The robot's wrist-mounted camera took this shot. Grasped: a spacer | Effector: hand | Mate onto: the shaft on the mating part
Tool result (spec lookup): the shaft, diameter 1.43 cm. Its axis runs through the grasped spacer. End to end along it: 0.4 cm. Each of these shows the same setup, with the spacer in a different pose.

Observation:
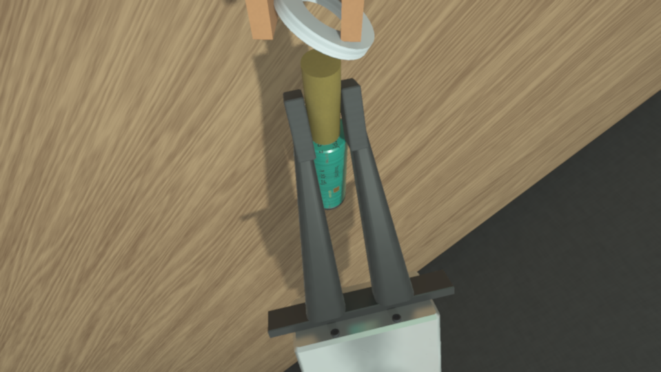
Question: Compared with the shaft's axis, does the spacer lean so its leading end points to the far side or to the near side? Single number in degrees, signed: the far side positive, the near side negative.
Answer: -7
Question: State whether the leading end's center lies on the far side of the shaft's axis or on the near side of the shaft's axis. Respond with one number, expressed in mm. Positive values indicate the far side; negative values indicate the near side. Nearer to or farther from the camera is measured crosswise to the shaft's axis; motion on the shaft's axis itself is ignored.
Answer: 2.6
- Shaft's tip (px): (320, 62)
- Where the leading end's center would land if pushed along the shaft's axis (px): (324, 56)

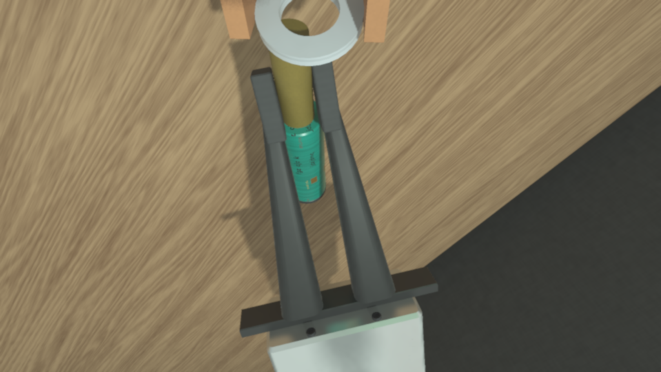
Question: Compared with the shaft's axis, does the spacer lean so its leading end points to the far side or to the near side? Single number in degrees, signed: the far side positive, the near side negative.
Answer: 15
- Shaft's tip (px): (287, 32)
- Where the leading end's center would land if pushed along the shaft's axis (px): (311, 32)

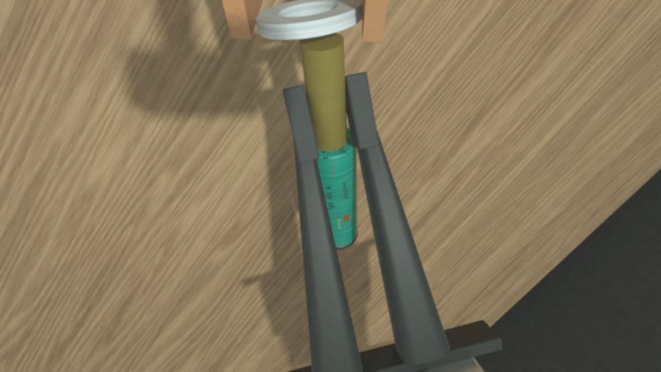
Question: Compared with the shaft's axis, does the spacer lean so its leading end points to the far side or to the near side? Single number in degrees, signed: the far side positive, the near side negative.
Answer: -9
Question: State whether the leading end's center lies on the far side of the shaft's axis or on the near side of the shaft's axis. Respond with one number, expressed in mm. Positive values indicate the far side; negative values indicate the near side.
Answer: 2.0
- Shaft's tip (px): (321, 40)
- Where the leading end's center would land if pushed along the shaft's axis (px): (312, 38)

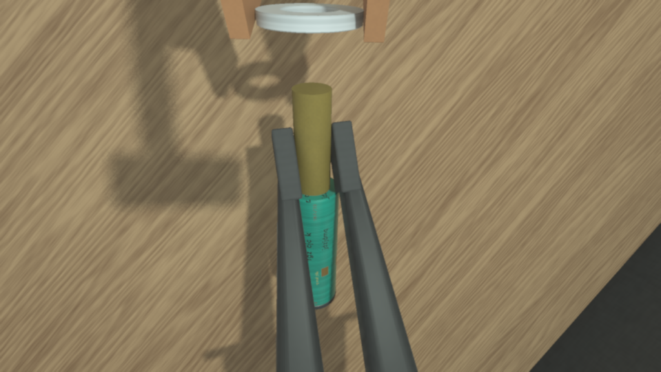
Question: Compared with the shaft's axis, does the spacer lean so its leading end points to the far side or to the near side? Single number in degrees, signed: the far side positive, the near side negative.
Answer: 0
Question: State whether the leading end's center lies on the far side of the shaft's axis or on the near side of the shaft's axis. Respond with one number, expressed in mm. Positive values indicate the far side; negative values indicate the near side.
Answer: -1.7
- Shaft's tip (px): (311, 88)
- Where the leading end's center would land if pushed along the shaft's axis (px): (311, 89)

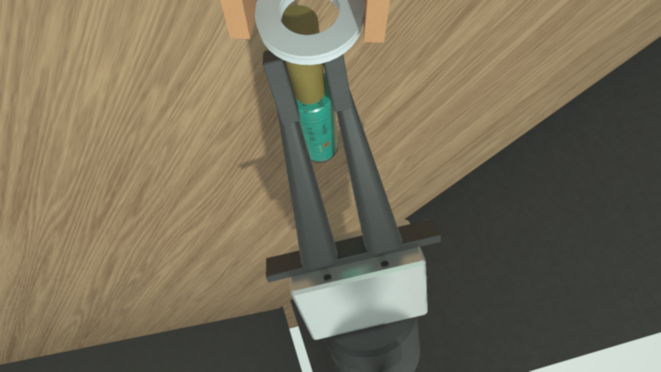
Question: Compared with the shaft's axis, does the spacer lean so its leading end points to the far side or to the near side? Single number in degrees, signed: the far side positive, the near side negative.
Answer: 0
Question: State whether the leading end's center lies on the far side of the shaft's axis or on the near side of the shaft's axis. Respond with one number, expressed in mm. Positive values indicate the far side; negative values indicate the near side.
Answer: -3.5
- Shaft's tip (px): (296, 22)
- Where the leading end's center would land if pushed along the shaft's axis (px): (311, 29)

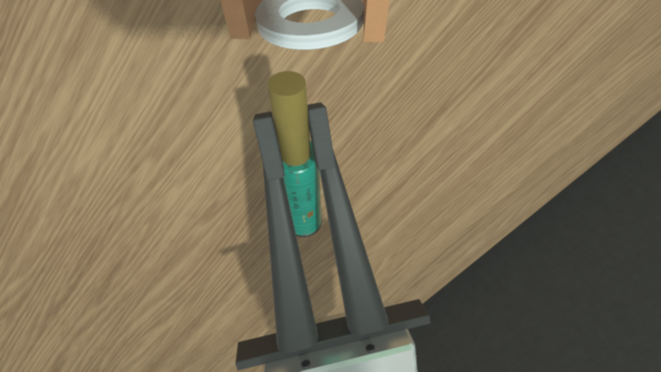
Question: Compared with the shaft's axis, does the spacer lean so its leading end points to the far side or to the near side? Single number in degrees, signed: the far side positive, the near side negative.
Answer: -5
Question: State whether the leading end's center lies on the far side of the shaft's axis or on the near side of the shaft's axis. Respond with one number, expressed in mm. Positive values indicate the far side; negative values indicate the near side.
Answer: -1.5
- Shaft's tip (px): (286, 83)
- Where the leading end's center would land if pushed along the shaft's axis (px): (313, 83)

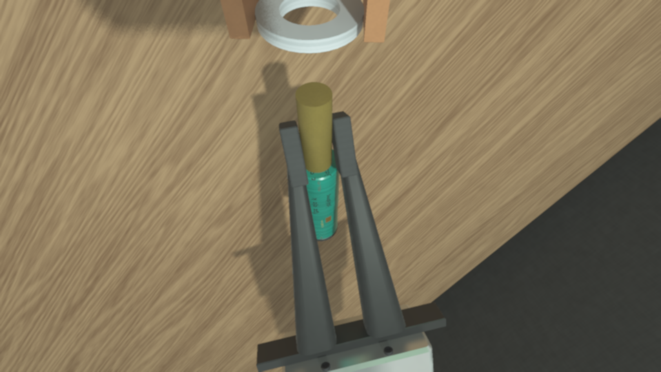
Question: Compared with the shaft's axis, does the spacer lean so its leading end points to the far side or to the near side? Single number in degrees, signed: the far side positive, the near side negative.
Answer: 0
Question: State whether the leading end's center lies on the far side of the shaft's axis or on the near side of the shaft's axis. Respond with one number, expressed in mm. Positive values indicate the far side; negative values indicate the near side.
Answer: 0.0
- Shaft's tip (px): (313, 94)
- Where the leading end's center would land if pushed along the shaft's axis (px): (313, 94)

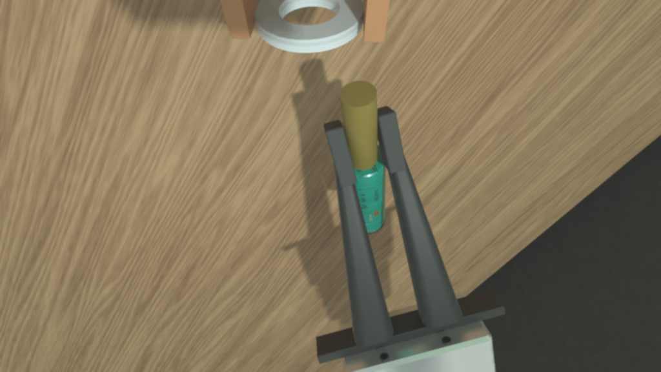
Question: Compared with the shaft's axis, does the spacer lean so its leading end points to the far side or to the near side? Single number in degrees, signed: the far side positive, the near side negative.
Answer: -3
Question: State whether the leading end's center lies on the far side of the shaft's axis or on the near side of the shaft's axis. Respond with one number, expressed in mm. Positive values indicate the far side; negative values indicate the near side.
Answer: 3.1
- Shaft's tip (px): (358, 93)
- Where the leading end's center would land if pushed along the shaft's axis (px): (323, 93)
